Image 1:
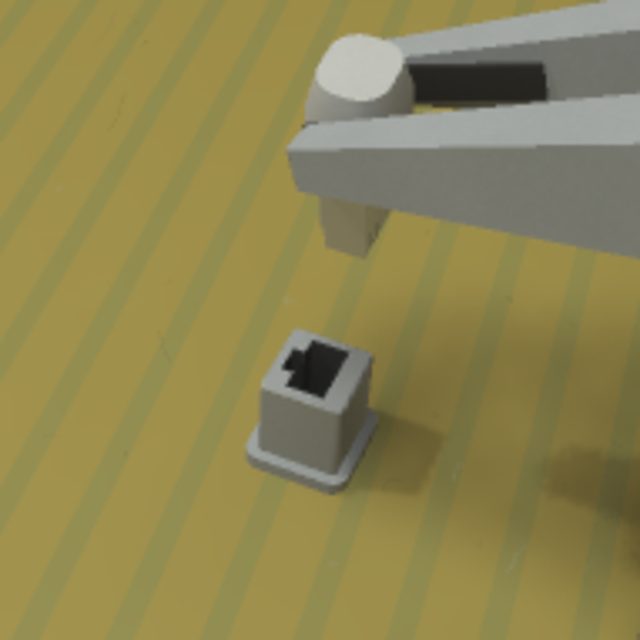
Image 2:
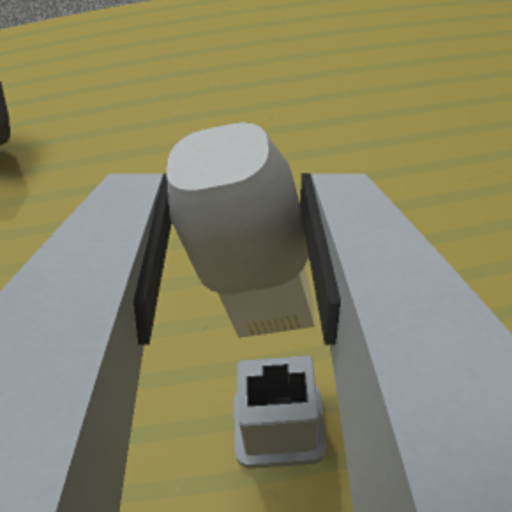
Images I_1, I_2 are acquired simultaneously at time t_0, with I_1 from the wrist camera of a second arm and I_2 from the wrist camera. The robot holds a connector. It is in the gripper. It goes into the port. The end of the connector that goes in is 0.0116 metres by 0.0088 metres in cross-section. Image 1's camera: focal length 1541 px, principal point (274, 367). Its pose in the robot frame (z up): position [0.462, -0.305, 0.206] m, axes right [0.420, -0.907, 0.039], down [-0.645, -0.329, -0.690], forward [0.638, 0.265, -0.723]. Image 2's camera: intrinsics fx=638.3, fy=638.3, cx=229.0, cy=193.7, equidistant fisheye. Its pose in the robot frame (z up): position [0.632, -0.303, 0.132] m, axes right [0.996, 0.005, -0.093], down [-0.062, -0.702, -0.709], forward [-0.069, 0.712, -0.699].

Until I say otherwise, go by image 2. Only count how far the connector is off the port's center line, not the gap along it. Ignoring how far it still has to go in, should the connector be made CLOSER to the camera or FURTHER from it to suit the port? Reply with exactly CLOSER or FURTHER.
FURTHER
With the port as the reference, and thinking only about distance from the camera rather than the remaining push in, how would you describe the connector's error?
Closer to the camera than the target
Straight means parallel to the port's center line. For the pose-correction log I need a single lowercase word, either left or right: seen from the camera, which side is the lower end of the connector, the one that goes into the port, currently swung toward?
right
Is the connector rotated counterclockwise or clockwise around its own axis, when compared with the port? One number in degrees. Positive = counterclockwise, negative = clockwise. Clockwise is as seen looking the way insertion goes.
-2
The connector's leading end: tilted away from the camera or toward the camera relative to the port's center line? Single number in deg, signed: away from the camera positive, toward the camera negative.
-1
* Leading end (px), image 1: (359, 226)
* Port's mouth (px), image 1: (317, 368)
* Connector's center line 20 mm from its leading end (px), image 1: (359, 134)
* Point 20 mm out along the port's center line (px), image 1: (325, 281)
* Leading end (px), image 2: (275, 315)
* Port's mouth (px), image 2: (276, 389)
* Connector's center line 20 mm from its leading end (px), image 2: (244, 229)
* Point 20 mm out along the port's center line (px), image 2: (273, 335)
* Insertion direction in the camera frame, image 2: [0.09, 0.71, 0.70]
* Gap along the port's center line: 33 mm
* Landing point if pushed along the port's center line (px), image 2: (281, 409)
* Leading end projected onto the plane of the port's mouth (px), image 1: (344, 374)
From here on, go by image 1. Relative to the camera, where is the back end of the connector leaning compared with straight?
Toward the camera
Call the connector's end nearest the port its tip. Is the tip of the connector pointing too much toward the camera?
No
